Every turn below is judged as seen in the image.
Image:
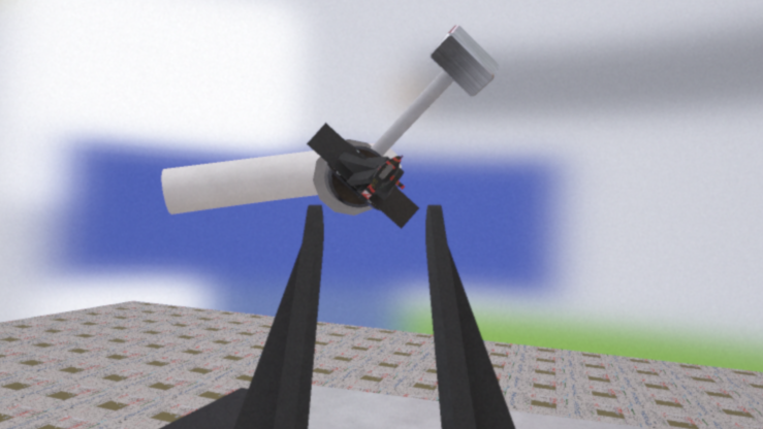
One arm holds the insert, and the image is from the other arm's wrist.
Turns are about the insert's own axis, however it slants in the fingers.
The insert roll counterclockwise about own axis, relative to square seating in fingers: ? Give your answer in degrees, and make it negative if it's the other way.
0.4
